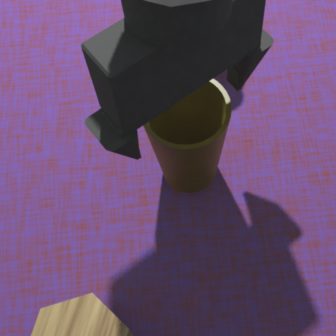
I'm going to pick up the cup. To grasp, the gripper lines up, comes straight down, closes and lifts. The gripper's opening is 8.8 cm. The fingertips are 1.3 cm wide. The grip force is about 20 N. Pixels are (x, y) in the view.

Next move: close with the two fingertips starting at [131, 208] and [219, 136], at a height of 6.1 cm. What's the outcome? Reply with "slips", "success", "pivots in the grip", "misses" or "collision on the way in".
collision on the way in
